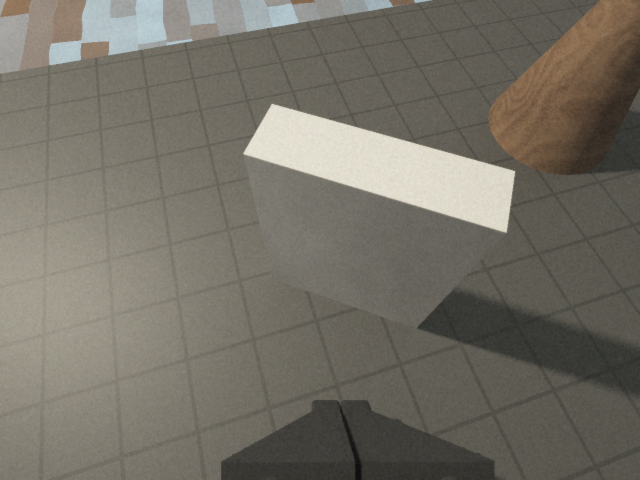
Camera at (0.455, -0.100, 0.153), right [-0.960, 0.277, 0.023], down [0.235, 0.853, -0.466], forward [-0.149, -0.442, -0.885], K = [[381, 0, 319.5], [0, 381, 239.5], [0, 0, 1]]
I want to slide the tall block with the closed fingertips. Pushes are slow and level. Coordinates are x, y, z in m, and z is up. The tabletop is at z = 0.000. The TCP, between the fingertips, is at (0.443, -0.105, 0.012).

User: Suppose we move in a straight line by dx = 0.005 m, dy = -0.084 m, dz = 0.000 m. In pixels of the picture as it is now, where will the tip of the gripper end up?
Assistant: (270, 214)

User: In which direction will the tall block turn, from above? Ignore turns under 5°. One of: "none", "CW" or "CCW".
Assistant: CW
